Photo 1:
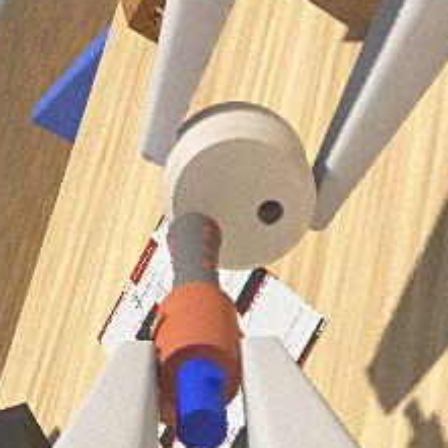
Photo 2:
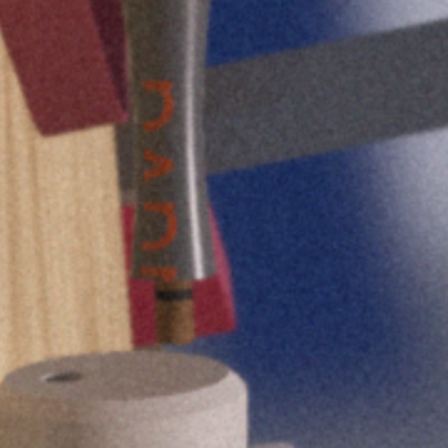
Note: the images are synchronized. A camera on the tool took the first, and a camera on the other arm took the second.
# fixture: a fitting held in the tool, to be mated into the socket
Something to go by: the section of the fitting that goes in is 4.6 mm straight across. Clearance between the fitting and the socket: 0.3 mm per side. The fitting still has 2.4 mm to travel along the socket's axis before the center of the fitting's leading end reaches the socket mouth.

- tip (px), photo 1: (193, 221)
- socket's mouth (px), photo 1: (270, 212)
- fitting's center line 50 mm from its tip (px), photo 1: (198, 344)
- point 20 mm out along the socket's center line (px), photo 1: (279, 253)
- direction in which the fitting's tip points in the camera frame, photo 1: [-0.05, -0.49, 0.87]
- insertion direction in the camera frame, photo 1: [-0.05, -0.49, 0.87]
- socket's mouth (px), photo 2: (63, 377)
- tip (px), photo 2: (175, 341)
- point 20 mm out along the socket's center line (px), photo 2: (54, 204)
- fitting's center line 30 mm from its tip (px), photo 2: (168, 86)
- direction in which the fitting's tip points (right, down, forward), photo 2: [0.03, 0.96, 0.27]
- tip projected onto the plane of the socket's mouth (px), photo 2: (175, 360)
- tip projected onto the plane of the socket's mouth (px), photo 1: (193, 217)

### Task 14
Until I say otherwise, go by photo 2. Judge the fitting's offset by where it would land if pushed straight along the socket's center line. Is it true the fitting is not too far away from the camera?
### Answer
No

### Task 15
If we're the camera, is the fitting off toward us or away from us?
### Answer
away from us

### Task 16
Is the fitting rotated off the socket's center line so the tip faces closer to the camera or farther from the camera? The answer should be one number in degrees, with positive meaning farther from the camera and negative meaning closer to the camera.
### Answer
0

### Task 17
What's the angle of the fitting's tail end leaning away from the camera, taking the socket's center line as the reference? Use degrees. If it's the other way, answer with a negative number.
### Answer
0

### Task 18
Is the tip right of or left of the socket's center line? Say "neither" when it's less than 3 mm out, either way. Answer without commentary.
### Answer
right

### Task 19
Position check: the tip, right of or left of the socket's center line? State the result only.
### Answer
right
